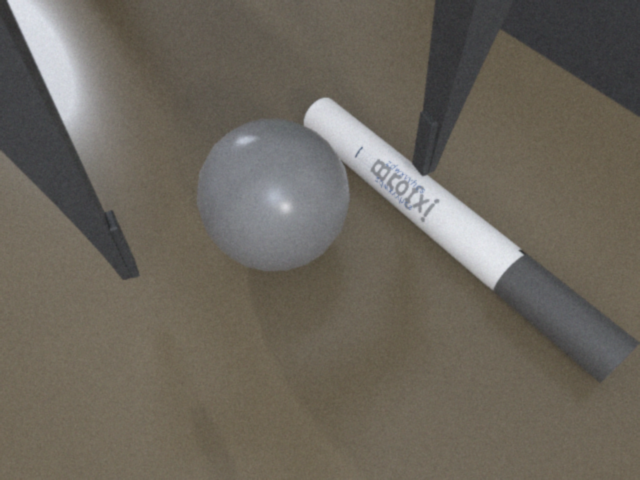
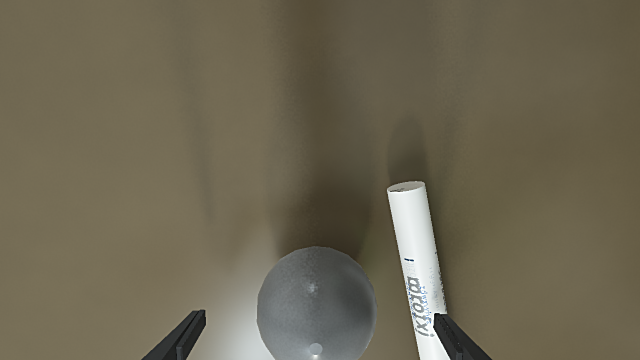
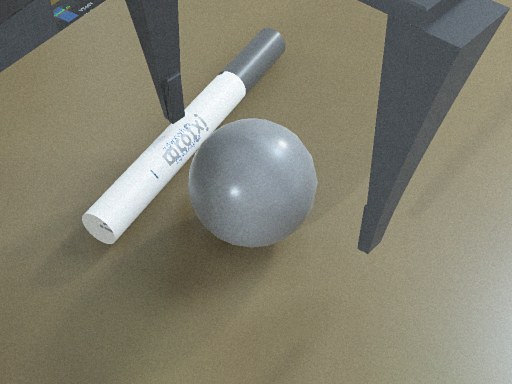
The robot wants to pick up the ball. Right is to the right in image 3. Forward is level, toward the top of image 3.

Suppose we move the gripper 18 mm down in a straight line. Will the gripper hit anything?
Yes
